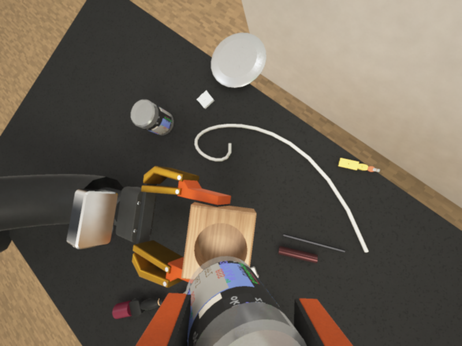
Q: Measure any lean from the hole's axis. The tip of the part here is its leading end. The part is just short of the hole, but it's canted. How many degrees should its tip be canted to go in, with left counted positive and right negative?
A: -14°
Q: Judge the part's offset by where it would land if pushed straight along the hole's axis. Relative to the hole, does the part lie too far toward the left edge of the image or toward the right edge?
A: It lies too far toward the right edge.
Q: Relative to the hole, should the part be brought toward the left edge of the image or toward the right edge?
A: It should be brought toward the left edge.
